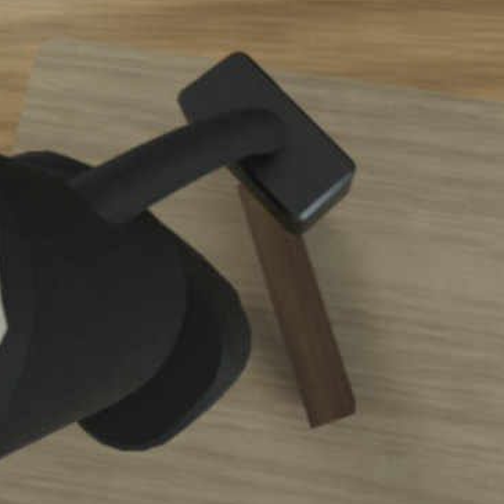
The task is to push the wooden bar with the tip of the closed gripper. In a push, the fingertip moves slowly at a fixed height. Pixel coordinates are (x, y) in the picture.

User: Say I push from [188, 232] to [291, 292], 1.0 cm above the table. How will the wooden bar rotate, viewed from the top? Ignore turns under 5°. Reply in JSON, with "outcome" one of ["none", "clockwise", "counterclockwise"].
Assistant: {"outcome": "clockwise"}
